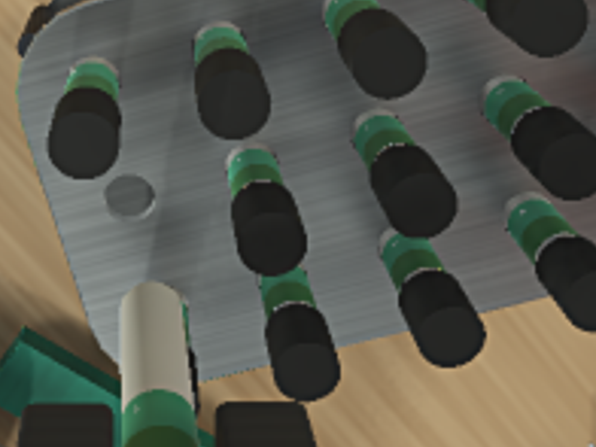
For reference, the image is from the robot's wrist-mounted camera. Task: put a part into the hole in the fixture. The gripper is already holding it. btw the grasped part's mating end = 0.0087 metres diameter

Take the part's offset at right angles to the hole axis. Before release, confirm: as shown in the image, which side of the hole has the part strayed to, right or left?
Right

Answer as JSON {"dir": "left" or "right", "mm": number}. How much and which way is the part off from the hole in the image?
{"dir": "right", "mm": 4}

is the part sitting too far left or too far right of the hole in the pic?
too far right
